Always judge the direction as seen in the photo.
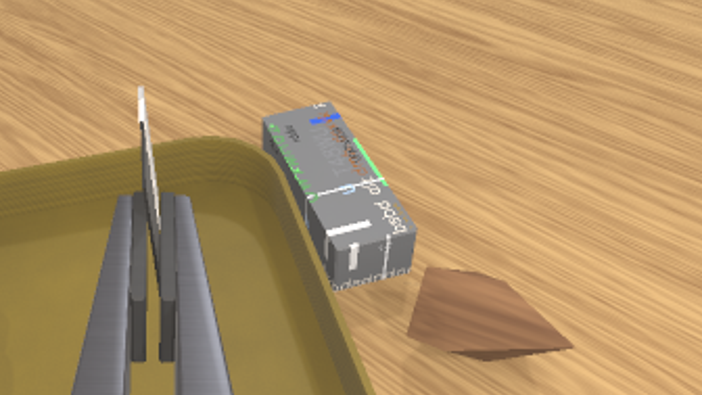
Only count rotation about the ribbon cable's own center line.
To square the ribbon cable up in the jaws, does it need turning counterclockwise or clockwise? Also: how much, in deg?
Clockwise, 6°
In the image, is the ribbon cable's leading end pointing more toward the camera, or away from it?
Away
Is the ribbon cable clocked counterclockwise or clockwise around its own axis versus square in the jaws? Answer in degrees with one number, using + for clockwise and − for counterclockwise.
-6
